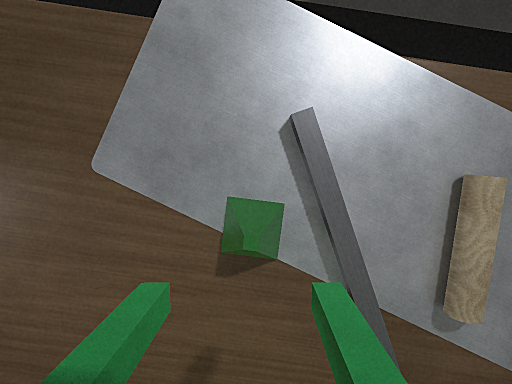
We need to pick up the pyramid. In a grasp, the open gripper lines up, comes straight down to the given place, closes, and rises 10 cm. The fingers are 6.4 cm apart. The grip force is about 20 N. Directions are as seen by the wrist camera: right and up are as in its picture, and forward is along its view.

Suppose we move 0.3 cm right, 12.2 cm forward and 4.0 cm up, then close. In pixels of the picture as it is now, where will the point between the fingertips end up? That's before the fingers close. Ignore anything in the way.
(251, 201)

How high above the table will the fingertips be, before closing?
3.8 cm

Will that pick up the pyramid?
No.
